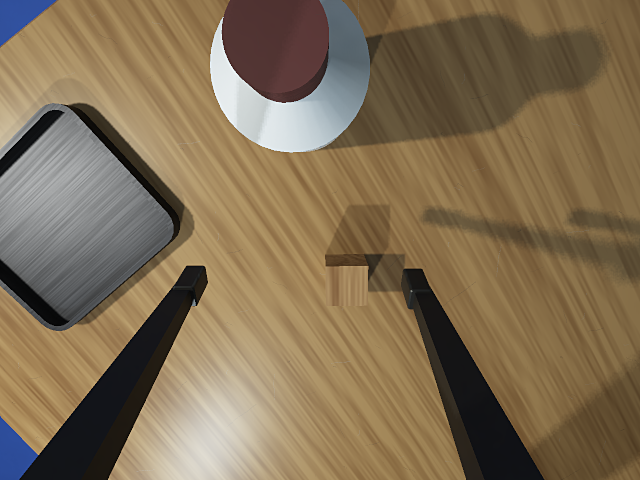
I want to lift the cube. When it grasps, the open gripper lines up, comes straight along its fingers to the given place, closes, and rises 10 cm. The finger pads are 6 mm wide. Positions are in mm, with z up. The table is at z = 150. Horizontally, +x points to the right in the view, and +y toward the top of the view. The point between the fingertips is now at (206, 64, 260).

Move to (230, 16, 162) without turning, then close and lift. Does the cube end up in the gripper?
Yes.
